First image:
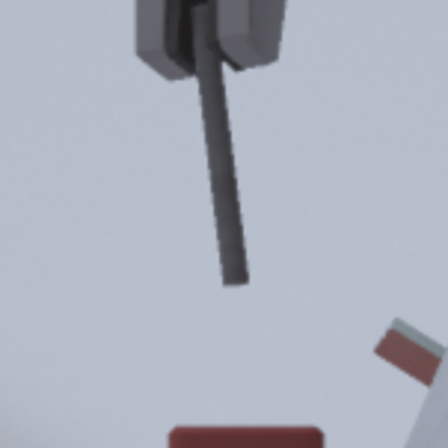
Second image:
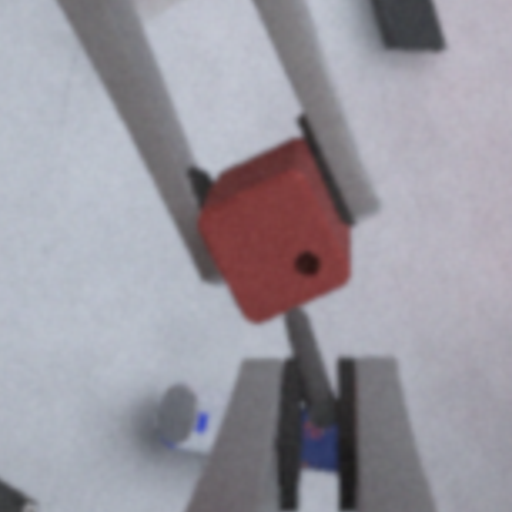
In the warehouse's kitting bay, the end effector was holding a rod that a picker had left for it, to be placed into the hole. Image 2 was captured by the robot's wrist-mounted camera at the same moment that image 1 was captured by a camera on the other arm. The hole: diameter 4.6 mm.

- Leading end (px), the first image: (236, 284)
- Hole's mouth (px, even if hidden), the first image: (221, 429)
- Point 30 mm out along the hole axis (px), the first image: (222, 226)
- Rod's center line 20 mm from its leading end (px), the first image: (220, 156)
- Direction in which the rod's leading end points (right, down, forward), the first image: [0.13, 0.99, -0.05]
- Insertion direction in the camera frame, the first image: [0.00, 1.00, -0.05]
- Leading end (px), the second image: (296, 319)
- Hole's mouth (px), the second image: (306, 264)
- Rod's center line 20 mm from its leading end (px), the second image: (306, 356)
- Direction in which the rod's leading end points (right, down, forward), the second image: [-0.11, -0.17, 0.98]
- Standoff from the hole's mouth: 21.6 mm
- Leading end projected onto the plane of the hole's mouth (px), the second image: (300, 279)
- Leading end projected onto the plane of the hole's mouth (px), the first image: (236, 429)
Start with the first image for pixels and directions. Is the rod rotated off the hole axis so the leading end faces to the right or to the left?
Right
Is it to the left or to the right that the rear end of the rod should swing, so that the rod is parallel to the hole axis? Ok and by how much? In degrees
7° right
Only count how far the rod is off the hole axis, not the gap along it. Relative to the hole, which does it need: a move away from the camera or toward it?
toward
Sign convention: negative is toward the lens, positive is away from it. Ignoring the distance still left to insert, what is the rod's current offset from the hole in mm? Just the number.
1.9
